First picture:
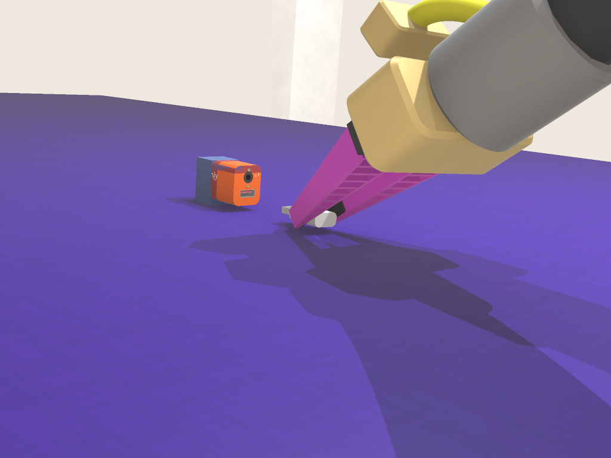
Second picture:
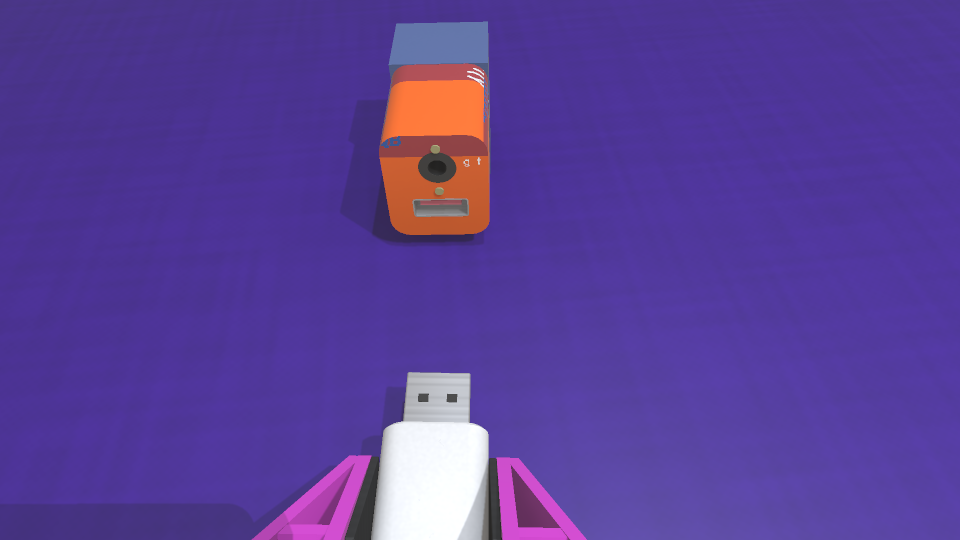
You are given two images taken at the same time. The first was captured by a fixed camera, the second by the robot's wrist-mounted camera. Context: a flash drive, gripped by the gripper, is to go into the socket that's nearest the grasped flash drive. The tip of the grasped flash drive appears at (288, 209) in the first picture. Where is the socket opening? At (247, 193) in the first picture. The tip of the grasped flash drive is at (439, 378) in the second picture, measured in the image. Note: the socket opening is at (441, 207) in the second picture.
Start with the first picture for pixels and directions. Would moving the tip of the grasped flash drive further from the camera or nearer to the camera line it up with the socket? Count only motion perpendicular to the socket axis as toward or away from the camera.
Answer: nearer
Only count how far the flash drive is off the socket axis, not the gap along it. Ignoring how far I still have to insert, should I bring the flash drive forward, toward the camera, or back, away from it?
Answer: I should bring it forward.
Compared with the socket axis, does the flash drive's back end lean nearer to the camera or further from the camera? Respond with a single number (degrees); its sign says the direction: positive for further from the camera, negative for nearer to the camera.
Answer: 0
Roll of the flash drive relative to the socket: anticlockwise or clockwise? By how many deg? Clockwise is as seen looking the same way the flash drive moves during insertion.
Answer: 3 degrees clockwise
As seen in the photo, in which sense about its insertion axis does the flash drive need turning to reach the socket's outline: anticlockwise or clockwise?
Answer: anticlockwise
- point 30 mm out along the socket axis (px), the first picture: (273, 200)
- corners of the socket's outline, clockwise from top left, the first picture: (240, 190), (254, 189), (254, 196), (240, 197)
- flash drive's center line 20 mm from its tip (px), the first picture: (307, 214)
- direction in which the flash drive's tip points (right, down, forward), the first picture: [-0.65, -0.20, 0.73]
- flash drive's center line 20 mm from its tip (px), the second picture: (433, 476)
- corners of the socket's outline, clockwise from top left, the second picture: (413, 200), (466, 199), (467, 214), (415, 215)
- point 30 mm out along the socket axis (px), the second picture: (434, 306)
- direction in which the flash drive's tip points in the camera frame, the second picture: [0.00, -0.74, 0.67]
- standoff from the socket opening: 44.9 mm
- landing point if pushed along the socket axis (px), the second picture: (448, 219)
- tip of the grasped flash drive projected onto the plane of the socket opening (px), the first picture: (248, 198)
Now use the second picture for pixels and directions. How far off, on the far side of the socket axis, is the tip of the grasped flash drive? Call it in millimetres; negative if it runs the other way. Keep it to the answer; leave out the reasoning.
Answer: +3.4
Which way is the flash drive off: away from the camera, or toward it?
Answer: away
